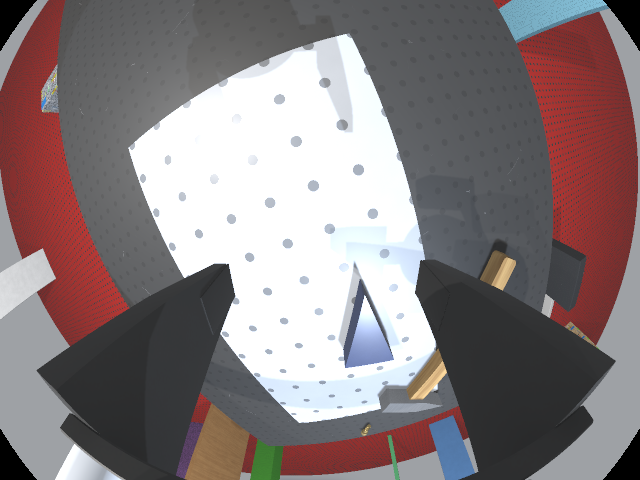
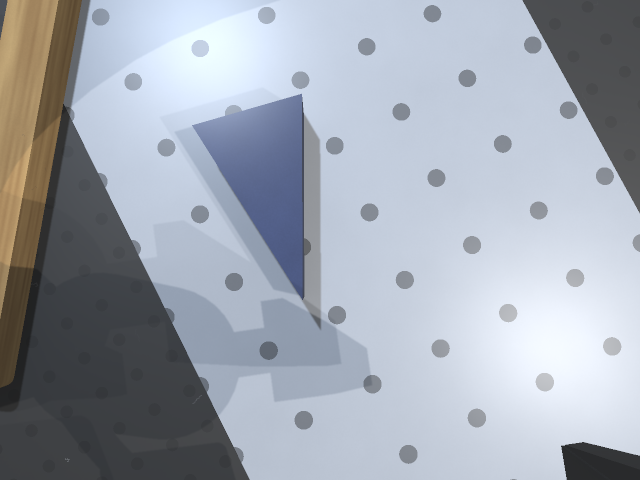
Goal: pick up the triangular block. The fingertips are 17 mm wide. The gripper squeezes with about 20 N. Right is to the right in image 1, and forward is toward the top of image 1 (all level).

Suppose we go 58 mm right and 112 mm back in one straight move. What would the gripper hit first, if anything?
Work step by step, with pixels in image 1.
Path of the gripper's tip: (324, 281) to (400, 405)
Height above the table: 108 mm to 108 mm
Nothing is in the way.
Answer: Nothing
